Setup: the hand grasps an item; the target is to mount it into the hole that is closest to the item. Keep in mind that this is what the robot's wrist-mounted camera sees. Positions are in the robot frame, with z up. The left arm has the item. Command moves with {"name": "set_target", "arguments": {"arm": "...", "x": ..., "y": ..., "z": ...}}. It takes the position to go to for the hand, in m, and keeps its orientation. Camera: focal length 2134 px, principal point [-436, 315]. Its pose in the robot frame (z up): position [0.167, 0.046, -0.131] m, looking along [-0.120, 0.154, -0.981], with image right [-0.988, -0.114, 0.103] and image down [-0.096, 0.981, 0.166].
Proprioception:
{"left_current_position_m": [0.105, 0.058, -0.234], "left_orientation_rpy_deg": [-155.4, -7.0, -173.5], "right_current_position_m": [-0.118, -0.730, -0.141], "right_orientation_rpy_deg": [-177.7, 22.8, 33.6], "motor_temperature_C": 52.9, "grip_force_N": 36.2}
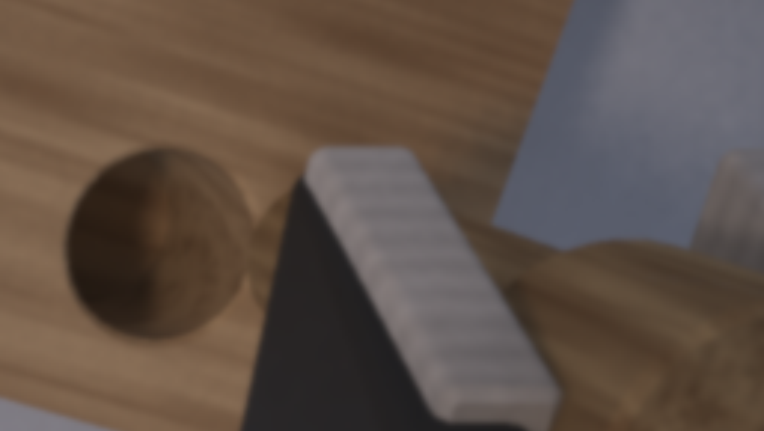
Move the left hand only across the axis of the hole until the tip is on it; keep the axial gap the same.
{"name": "set_target", "arguments": {"arm": "left", "x": 0.116, "y": 0.058, "z": -0.234}}
